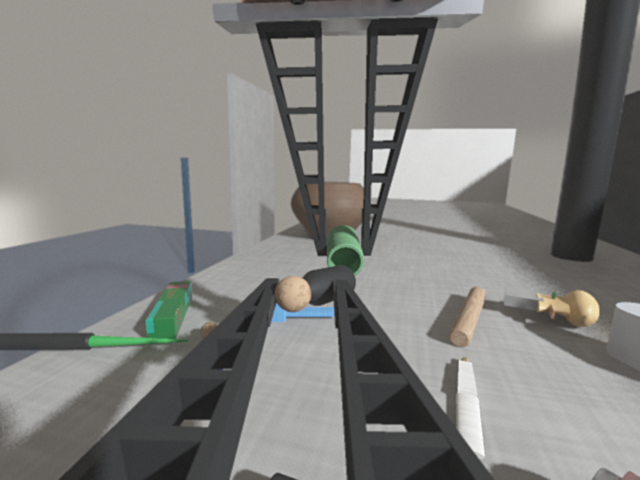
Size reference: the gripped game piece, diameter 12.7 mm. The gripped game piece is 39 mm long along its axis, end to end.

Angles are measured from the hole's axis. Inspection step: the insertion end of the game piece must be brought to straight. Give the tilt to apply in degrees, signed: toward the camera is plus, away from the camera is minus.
20°
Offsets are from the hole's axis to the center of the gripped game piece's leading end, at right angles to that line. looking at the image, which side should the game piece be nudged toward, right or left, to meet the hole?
right
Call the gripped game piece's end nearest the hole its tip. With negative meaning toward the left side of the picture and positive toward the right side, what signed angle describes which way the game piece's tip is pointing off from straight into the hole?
+28°
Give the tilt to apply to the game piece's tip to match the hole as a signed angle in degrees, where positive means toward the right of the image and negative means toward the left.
-28°
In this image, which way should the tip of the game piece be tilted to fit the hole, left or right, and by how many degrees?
Left, 28 degrees
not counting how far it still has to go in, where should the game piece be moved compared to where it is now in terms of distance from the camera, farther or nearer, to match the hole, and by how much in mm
nearer, 1.0 mm
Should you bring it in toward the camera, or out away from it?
In toward the camera
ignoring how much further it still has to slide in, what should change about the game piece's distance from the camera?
make it closer
